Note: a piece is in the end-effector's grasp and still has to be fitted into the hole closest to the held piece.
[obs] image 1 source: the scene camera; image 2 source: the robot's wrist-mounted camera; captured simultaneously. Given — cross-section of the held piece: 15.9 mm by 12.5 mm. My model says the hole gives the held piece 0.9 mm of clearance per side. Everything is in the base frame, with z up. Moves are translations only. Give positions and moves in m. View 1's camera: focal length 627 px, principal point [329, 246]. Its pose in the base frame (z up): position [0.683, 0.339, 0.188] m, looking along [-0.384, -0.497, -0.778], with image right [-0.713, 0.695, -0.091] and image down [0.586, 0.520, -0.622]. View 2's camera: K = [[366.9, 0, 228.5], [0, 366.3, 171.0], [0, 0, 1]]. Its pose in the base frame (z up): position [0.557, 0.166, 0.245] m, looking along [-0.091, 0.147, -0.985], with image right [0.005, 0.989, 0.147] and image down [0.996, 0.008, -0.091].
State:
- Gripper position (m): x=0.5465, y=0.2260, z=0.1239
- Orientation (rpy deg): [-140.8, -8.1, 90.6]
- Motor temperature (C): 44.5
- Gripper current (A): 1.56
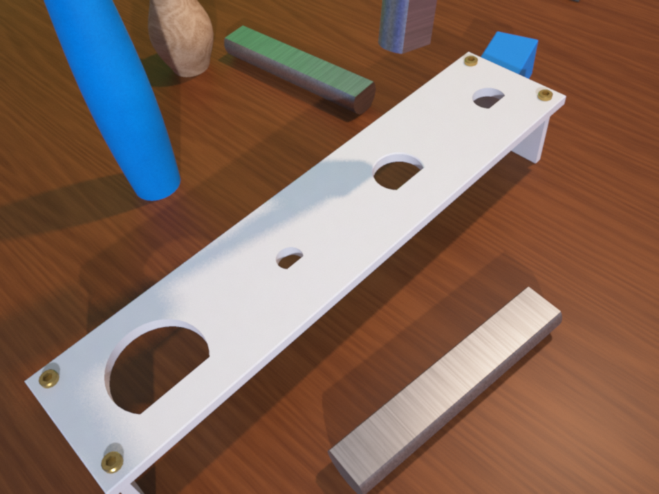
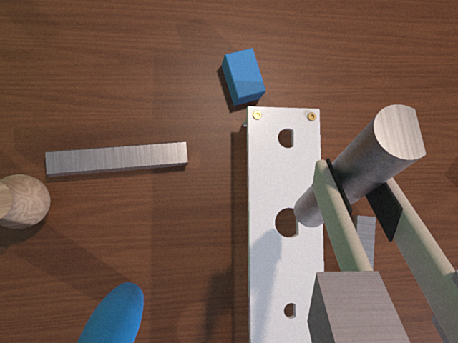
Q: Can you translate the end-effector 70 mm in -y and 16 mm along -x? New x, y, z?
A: x=0.5305, y=0.1560, z=0.1239
